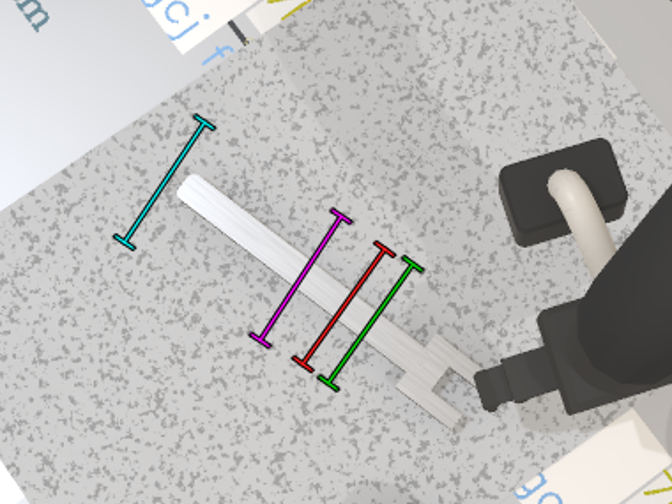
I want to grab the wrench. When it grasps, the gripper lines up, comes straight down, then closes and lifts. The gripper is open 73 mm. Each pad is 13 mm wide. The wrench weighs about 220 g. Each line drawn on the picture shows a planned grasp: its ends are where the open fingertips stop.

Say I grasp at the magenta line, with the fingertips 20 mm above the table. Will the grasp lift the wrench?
No
